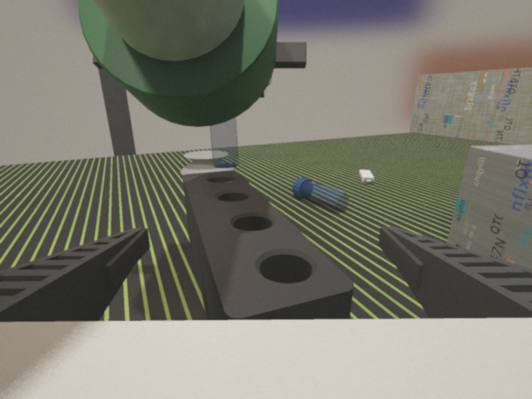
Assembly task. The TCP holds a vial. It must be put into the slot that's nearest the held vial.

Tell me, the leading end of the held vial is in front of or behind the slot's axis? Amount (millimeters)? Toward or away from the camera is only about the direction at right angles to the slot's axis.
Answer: Can't tell exactly from this view: probably between 6 mm in front and 6 mm behind. A closer look or another angle would help.
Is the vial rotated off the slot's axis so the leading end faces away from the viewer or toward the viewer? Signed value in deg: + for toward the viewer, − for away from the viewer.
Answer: 2
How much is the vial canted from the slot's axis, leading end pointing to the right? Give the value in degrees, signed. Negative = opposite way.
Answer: 1
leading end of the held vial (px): (226, 165)
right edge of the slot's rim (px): (233, 177)
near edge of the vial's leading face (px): (226, 168)
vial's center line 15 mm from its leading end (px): (224, 145)
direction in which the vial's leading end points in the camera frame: [0.03, 0.95, 0.32]
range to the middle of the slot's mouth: 22.3 cm
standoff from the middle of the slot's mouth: 10 mm
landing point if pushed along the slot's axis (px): (226, 178)
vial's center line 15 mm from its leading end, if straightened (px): (225, 146)
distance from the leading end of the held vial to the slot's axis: 5 mm
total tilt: 2°
